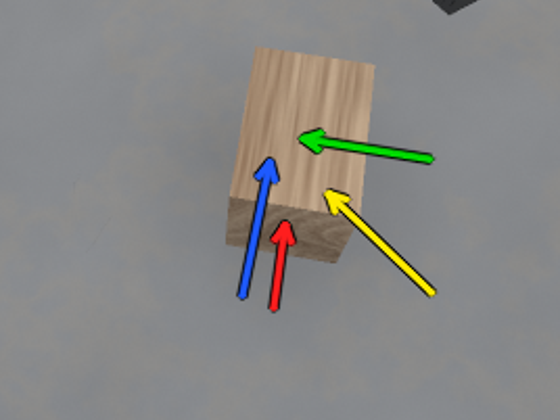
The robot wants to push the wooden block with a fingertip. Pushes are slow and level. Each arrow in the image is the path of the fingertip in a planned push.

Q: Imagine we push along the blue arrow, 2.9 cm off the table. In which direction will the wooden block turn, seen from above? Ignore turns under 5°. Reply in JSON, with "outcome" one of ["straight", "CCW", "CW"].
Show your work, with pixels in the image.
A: The push goes from (242, 295) to (269, 162).
In the image, it goes mostly up.
The center of mass is at (297, 158). Projected to the push's height, it's at (299, 147).
The push's line passes left of the center of mass.
Pushing up, left of the center of mass, turns it clockwise.
Answer: {"outcome": "CW"}
